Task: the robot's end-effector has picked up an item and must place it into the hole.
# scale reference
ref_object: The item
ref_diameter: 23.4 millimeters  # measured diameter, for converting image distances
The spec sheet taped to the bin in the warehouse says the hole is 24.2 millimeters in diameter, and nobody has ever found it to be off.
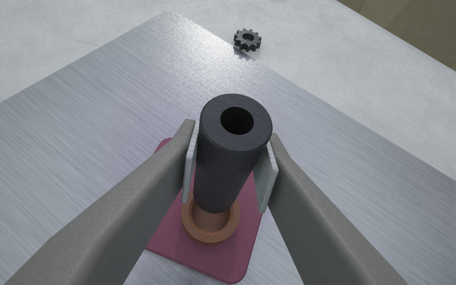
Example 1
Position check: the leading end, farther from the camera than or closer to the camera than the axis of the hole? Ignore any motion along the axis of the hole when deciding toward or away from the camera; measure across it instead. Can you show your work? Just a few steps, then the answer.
Leading end at (214,191), hole at (211,211)
Gap along the axis ≈ 22.2 mm
Pushed straight in, it lands at (211,204)
Its miss has a component of 6.8 px farther from the camera
Scale that way ≈ 1.62 px/mm
Offset = 6.8 / 1.62 = 4.2 mm
=> Farther
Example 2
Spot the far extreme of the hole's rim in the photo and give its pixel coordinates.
(217,193)
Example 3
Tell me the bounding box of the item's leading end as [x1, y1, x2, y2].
[193, 172, 236, 213]
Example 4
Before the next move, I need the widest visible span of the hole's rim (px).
40 px
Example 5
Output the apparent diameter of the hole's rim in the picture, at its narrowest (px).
39 px
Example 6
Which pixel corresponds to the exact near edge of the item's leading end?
(208,212)
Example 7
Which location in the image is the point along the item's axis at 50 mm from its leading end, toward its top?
(229,146)
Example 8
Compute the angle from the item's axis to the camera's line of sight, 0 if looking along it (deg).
20 degrees
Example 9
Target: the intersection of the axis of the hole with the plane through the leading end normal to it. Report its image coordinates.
(215,200)
